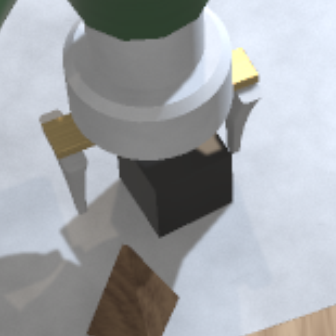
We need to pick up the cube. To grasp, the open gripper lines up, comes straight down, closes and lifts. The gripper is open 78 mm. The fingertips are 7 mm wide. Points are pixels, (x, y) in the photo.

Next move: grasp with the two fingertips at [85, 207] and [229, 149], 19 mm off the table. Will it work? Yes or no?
Yes
